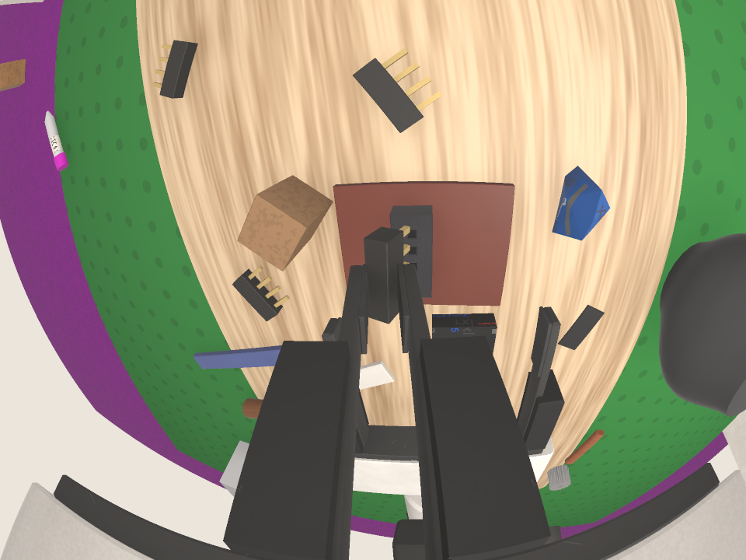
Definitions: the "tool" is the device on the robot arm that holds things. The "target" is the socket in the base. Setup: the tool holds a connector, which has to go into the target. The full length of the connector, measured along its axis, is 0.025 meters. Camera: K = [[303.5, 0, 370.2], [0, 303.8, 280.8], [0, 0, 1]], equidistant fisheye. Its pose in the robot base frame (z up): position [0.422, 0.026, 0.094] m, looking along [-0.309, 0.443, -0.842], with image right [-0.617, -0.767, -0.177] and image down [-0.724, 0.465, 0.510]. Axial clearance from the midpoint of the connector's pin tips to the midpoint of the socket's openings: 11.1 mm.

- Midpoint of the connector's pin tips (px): (406, 256)
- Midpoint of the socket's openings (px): (412, 258)
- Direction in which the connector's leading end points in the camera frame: [0.52, -0.46, 0.72]
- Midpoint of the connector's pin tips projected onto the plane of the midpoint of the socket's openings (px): (408, 245)
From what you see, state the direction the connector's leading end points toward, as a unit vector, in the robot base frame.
[-0.21, -0.29, -0.93]
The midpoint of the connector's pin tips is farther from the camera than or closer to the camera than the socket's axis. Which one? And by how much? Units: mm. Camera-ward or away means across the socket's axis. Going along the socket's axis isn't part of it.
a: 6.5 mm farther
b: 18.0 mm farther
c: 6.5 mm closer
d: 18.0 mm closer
c
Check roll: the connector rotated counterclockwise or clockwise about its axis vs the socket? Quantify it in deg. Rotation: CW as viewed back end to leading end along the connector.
2° clockwise
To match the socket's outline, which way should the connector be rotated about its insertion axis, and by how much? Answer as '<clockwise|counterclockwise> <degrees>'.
counterclockwise 2
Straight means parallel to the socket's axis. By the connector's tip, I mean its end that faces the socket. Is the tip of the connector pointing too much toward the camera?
Yes
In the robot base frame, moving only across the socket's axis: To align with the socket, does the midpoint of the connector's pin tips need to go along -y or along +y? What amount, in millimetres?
2.6 mm +y
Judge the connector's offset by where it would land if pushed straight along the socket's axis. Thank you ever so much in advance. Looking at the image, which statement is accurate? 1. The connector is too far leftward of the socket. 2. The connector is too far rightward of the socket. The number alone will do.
1
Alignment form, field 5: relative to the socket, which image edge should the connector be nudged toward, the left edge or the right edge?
Right edge
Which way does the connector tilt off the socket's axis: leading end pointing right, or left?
Right
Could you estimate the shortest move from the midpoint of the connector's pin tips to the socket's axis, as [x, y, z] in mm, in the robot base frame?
[-6.4, 2.6, 0.0]
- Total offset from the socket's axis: 6.9 mm
